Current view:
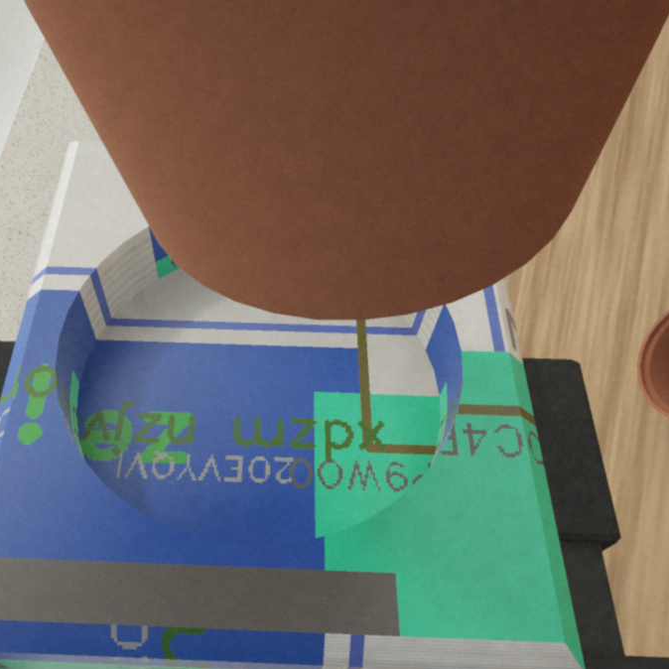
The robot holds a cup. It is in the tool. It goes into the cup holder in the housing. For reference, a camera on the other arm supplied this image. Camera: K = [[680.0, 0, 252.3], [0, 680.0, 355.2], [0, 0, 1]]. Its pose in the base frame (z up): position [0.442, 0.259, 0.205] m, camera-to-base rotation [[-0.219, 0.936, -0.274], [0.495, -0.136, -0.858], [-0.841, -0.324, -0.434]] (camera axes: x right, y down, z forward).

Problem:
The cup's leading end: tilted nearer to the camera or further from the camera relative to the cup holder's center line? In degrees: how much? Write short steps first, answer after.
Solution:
If it were straight, the cup would be seen about 49° from end-on
It's seen about 52° from end-on
Its rear end leans 52 - 49 = 3° further from the camera, so its leading end points nearer to the camera
=> 3° nearer

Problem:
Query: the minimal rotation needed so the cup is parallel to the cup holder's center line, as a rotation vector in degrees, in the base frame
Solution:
[-9, -1, -3]

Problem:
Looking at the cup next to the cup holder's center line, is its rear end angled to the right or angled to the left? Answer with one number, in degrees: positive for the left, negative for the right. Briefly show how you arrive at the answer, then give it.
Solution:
Leading end at (351, 153)
10 mm back along its center line: (346, 8)
If it were straight, that would be at (373, 13)
The difference has a component of 27.1 px to the left
At about 17.8 px/mm, that's 27.1 / 17.8 = 1.5 mm
Its rear end leans asin(1.5 / 10) = 9° that way, so its leading end points to the right
=> +9

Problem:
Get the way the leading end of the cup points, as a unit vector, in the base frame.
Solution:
[0.29, -0.69, -0.66]

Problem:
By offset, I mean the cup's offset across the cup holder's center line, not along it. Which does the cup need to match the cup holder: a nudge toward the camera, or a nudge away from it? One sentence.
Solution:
It needs a nudge away from the camera.

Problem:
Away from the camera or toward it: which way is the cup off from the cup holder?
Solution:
toward

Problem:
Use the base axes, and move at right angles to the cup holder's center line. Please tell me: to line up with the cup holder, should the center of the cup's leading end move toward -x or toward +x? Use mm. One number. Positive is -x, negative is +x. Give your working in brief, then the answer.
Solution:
Move to the right ≈ -6.3 mm, along [-0.13, 0.53, -0.84]
Move further from the camera ≈ 2.0 mm, along [-0.96, -0.29, -0.04]
x: -6.3 × -0.13 + 2.0 × -0.96 = -1.1 mm
=> +1.1

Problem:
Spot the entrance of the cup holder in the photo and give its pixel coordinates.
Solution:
(259, 344)

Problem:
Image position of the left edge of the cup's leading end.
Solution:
(147, 165)

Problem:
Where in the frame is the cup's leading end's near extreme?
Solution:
(345, 320)

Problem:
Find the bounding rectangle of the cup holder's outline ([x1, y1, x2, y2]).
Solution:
[56, 199, 462, 543]

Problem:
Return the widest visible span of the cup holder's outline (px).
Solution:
407

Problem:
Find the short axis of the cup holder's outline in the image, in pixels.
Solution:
343

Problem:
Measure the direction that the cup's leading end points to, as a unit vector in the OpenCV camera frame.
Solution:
[0.15, 0.58, 0.80]

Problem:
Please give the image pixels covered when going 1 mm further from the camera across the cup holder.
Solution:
8.0

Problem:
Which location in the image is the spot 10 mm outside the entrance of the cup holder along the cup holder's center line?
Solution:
(259, 286)

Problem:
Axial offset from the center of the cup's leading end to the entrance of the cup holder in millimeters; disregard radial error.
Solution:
28.0 mm

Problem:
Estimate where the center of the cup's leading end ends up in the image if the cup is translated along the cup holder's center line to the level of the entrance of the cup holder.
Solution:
(318, 365)

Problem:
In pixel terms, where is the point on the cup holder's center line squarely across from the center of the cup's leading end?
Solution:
(262, 128)
